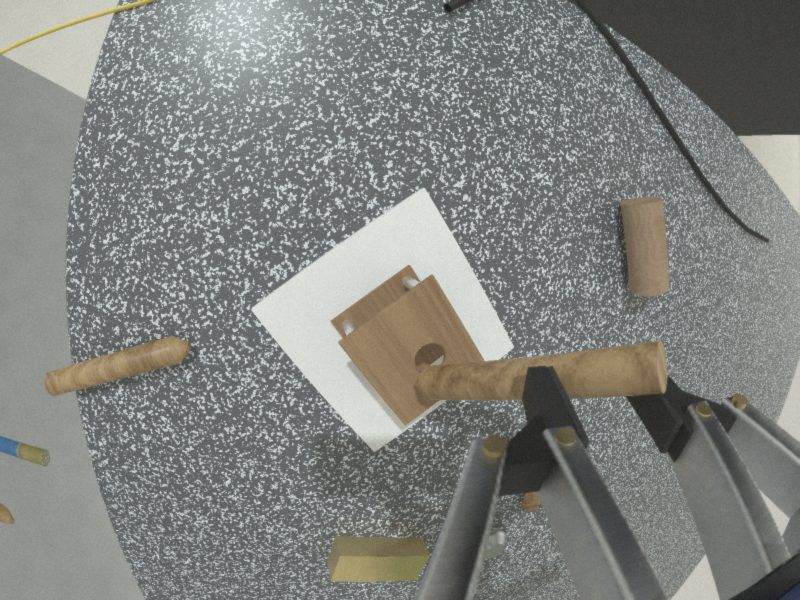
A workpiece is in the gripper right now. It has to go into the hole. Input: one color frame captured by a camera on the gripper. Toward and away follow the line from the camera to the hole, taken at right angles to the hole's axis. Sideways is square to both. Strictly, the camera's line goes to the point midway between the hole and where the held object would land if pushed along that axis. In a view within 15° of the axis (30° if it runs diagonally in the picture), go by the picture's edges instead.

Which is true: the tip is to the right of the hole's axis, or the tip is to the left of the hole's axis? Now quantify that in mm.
left, 9.9 mm
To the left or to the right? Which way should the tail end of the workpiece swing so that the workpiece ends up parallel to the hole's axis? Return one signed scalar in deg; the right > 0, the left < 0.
-32
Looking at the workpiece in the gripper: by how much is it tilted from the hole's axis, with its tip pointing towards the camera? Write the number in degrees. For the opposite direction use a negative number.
-2
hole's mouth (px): (430, 359)
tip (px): (418, 382)
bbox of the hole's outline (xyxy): [415, 344, 445, 374]
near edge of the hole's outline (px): (421, 348)
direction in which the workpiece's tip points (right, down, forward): [-0.63, 0.18, 0.76]
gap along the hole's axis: 7.4 mm
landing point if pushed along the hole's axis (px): (413, 375)
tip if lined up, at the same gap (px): (437, 366)
